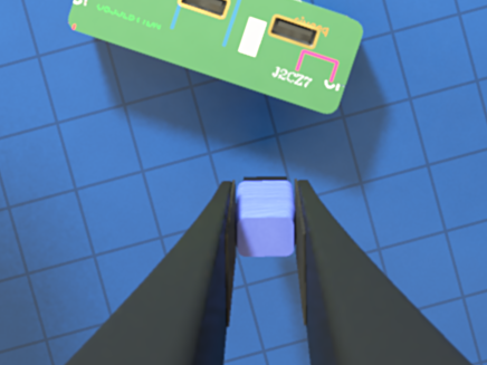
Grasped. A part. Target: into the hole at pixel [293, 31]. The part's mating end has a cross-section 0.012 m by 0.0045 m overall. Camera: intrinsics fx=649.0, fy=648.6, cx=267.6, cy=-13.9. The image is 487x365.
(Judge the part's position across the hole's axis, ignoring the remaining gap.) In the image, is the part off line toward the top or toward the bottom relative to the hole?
Toward the bottom
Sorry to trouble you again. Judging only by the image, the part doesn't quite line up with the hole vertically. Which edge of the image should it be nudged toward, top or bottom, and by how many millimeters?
Top, 42 mm
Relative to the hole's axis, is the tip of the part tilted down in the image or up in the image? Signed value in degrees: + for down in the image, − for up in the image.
0.0
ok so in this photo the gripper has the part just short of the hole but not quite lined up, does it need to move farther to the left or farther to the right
farther to the right
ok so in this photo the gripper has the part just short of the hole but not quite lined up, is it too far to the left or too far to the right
too far to the left
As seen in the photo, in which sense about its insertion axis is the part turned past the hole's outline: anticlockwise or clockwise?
anticlockwise
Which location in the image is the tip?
[265, 184]
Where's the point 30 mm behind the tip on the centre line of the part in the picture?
[265, 226]
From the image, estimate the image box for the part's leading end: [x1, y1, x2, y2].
[243, 175, 286, 192]
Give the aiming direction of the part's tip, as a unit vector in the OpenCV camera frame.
[-0.01, -0.02, 1.00]
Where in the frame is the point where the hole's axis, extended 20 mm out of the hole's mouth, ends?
[297, 39]
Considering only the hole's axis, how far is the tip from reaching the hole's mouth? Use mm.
Unclear from nearly end-on: probably 0 to 9 mm. A look from the side would settle it.
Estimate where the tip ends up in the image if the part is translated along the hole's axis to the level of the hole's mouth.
[265, 184]
